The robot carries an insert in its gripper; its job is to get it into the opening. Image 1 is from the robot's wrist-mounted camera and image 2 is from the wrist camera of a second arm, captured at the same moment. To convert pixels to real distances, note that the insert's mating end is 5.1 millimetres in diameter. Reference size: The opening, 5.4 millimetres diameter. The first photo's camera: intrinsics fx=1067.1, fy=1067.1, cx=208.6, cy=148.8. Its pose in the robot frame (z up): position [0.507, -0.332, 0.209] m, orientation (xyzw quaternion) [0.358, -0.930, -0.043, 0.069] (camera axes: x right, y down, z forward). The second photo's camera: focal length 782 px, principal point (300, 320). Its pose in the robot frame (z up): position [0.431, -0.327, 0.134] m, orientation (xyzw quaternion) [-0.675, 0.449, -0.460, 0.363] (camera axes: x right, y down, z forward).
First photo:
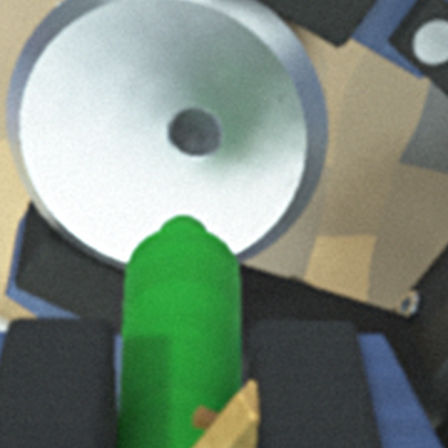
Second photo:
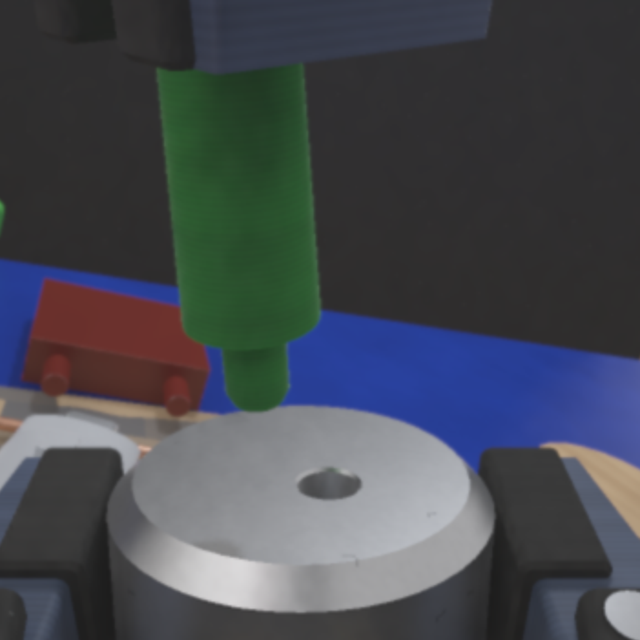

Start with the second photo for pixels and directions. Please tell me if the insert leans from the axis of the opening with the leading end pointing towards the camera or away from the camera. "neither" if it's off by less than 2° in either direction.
away
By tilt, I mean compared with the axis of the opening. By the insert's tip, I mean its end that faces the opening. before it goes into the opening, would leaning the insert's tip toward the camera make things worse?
no
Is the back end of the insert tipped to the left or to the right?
left
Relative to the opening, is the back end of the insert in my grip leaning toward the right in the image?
No
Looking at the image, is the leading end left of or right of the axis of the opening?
left
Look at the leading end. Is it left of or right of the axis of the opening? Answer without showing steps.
left
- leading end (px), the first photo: (183, 231)
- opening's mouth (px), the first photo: (194, 133)
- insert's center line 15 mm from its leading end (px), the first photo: (181, 326)
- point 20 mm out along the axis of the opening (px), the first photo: (166, 211)
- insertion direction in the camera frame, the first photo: [0.11, -0.35, 0.93]
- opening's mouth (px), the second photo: (328, 483)
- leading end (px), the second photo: (258, 398)
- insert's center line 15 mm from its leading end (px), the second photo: (243, 217)
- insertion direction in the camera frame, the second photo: [0.00, 0.96, 0.28]
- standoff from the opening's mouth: 9.3 mm
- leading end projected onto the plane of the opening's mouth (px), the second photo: (260, 503)
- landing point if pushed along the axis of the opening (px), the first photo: (194, 194)
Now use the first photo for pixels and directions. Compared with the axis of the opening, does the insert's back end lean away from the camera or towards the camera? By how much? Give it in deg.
5.3° away
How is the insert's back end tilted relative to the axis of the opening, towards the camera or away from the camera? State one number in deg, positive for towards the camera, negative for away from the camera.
-5.3
